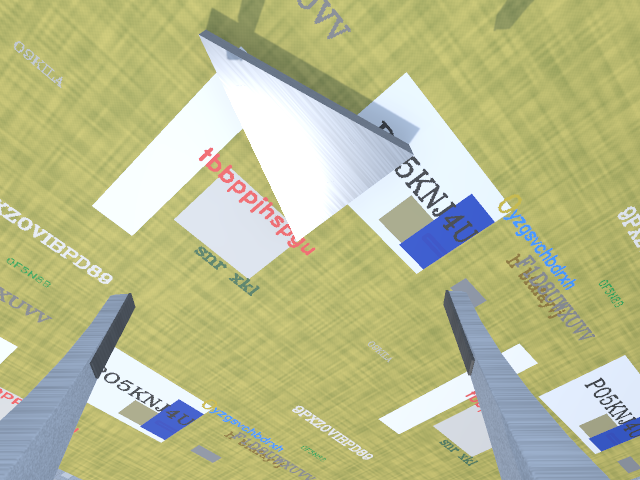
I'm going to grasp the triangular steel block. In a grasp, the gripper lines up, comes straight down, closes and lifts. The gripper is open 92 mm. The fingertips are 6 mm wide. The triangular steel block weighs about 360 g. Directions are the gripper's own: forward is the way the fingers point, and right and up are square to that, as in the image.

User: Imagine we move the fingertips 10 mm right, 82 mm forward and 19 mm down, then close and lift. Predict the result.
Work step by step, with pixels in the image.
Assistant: Open fingertips: (224, 217) and (419, 215)
Their height above the table: 19 mm
Way in: clear.
Between the pads: nothing. They close 6 mm short of it.
Answer: The fingers miss it, and close on air.
